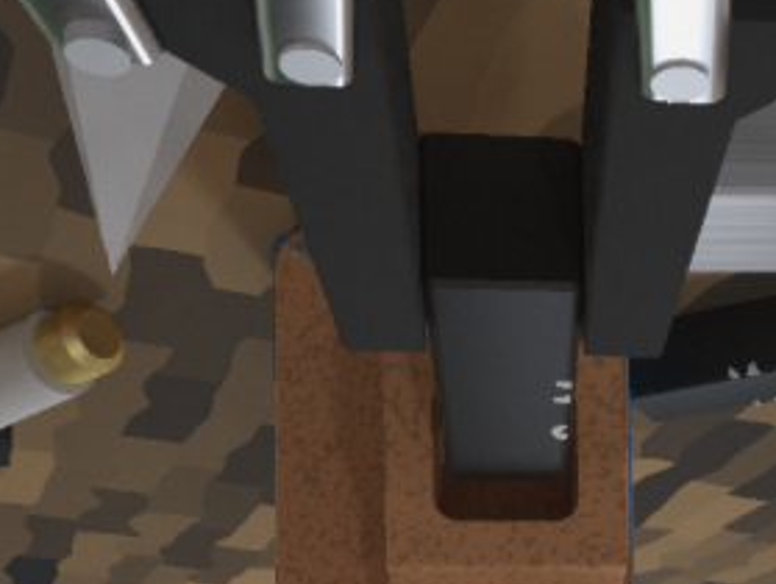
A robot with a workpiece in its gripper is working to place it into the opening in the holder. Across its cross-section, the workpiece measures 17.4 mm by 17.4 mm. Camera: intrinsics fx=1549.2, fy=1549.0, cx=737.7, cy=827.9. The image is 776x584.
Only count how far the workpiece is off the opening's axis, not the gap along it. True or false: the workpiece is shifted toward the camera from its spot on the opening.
False
